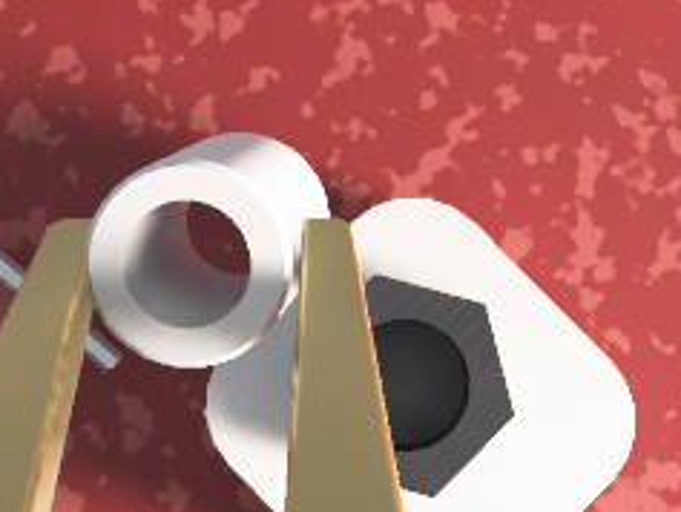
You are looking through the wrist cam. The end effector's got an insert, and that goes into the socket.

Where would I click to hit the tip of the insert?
(240, 220)
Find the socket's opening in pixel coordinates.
(404, 385)
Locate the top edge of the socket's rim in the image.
(404, 318)
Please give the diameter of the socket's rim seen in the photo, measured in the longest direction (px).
133 px
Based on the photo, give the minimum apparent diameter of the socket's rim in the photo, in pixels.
131 px
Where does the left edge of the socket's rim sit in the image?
(338, 385)
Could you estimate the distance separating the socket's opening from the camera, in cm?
24.1 cm
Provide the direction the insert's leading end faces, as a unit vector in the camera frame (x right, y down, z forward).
[0.07, -0.08, 0.99]
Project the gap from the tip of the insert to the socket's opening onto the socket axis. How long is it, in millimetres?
Unclear from nearly end-on: roughly 74 to 100 mm. A look from the side would settle it.
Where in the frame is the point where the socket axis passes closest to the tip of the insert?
(408, 408)
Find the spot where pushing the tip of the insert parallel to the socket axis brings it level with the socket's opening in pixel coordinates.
(290, 258)
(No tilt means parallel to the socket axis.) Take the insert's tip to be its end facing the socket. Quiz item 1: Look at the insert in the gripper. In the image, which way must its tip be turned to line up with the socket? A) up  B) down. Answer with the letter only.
B
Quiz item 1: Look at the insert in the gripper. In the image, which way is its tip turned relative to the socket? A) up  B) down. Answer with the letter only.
A
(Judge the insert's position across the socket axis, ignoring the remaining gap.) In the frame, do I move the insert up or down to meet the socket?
down
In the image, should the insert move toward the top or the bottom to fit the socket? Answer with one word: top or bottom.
bottom
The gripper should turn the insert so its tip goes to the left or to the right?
So the tip goes to the left.
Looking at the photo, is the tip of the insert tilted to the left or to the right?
To the right.
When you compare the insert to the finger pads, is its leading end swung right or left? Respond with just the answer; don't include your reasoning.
right
